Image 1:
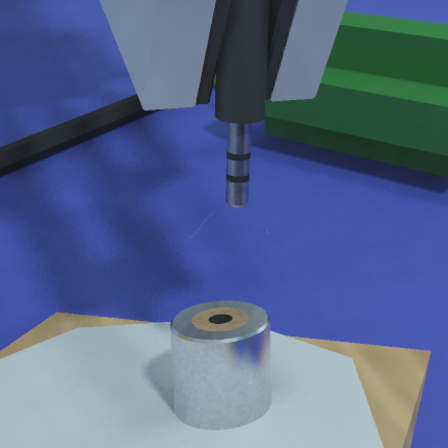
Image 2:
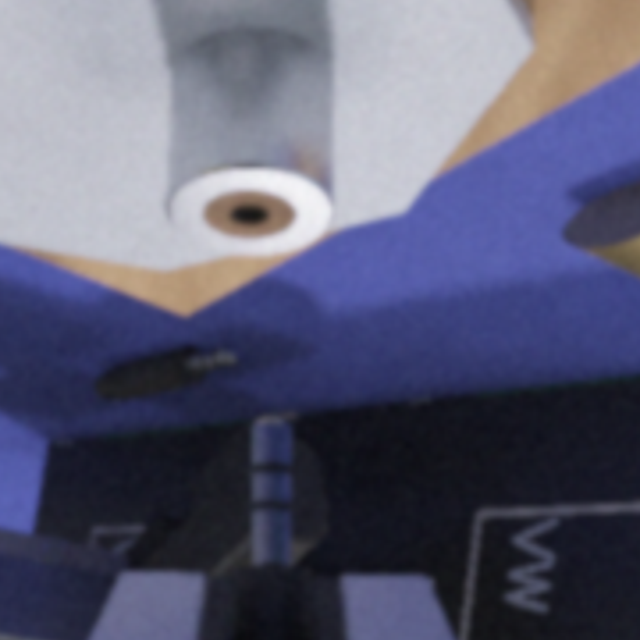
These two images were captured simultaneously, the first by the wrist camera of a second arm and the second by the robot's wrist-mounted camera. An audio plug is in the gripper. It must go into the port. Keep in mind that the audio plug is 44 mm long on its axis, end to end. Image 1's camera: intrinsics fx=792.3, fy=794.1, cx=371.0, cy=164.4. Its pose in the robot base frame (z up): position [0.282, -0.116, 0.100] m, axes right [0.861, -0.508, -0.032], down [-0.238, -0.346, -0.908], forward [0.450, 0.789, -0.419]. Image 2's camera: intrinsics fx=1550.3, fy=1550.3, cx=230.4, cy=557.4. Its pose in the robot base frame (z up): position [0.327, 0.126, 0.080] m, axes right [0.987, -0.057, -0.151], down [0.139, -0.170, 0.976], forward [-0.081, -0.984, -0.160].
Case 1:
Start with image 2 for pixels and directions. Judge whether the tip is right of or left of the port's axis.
right
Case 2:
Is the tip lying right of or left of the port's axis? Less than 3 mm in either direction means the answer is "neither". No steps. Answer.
neither
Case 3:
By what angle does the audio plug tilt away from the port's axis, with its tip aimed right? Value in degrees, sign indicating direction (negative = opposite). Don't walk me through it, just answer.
-1
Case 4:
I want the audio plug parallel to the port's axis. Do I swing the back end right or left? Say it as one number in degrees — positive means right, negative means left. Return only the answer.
-1
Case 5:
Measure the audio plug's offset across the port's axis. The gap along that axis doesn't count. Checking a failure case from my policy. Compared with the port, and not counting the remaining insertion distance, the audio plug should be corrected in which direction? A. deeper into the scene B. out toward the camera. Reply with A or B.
B
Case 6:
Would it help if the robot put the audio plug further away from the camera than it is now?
No
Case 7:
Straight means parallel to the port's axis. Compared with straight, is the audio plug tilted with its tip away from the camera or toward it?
It's tilted with its tip toward the camera.
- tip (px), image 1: [236, 204]
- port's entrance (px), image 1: [220, 319]
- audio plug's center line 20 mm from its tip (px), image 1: [241, 76]
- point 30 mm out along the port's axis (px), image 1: [213, 135]
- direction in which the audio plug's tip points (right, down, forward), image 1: [-0.09, 0.94, 0.33]
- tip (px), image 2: [270, 421]
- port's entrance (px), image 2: [249, 214]
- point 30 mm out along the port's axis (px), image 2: [243, 514]
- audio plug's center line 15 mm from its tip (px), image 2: [271, 582]
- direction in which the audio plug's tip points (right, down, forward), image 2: [0.00, -0.98, 0.19]
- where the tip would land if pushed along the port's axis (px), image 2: [273, 232]
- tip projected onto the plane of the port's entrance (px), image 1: [240, 323]
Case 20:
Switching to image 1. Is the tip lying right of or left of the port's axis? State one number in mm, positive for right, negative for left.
3
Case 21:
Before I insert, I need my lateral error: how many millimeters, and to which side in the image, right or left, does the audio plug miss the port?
3 mm, right
